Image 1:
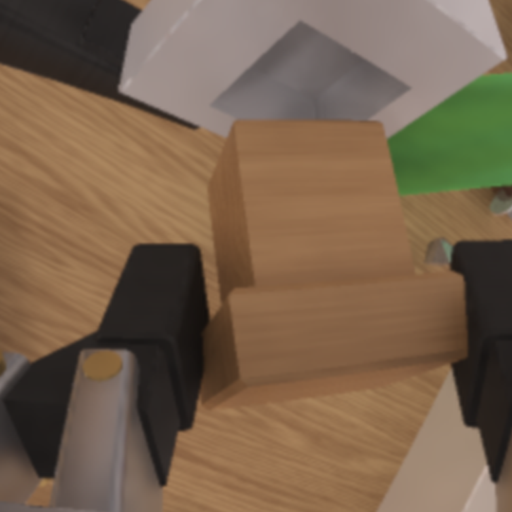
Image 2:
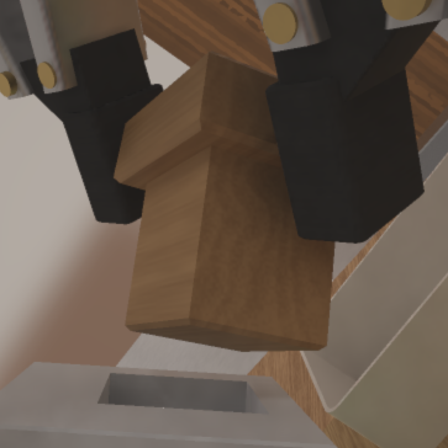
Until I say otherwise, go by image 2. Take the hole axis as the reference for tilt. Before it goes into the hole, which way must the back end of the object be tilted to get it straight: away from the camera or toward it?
The back end must be tilted 13° toward the camera.

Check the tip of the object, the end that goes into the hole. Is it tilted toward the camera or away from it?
Toward the camera

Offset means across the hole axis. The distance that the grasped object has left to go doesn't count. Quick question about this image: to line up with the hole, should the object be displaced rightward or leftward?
It should be displaced leftward.

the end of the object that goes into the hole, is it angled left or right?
left
